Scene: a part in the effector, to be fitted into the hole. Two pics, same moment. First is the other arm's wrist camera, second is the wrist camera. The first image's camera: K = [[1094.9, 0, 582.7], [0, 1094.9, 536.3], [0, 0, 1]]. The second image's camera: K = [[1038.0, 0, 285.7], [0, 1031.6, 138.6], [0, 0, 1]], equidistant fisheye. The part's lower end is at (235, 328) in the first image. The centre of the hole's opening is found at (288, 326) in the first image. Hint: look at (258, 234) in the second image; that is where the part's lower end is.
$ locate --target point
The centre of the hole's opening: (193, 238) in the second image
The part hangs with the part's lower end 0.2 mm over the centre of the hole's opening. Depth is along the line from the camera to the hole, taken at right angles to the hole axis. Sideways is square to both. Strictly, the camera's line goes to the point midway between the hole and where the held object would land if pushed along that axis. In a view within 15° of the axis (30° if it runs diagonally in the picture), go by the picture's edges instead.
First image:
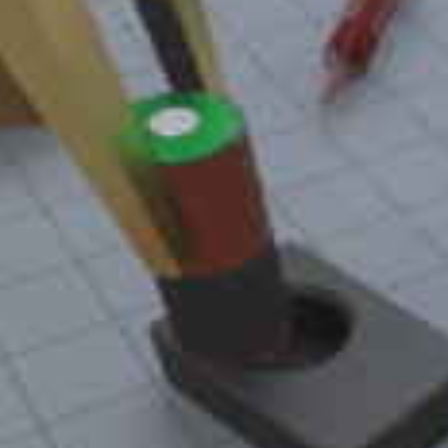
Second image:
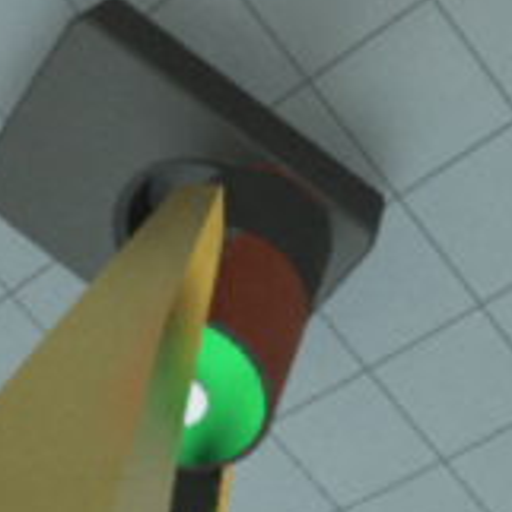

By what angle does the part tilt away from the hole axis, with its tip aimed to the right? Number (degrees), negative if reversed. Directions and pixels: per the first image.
0
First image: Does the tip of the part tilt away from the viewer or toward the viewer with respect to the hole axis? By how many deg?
0°
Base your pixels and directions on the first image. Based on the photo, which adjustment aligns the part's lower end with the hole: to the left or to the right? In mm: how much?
Right, 11.3 mm
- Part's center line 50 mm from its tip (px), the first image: (175, 126)
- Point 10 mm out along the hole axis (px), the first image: (280, 291)
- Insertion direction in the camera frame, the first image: [-0.03, 0.61, 0.79]
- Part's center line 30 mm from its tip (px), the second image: (214, 319)
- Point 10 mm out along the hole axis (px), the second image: (177, 263)
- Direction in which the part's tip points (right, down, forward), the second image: [0.19, -0.33, 0.92]
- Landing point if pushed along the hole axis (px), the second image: (258, 233)
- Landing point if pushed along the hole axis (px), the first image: (235, 329)
